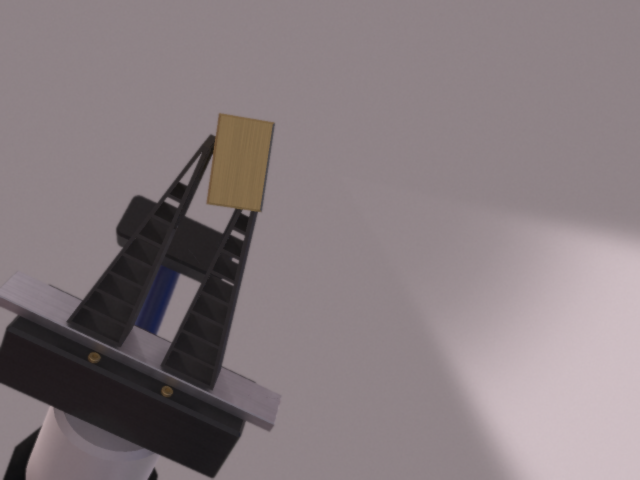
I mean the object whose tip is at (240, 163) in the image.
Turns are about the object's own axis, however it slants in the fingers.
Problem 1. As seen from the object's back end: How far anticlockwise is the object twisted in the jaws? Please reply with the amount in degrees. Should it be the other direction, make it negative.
-18
